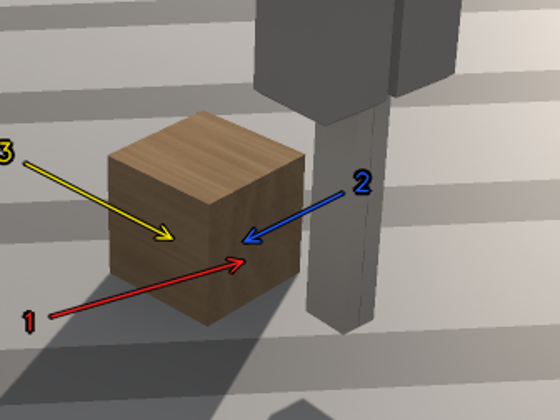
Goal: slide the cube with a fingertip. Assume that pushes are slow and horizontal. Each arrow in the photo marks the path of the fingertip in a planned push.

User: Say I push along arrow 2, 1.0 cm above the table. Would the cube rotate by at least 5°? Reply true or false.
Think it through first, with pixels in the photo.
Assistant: The push goes from [342, 193] to [245, 241].
In the photo, it goes mostly left.
The center of mass is at [205, 214]. Projected to the push's height, it's at [205, 230].
The push's line passes below the center of mass.
Pushing left, below the center of mass, turns it clockwise.
Answer: true
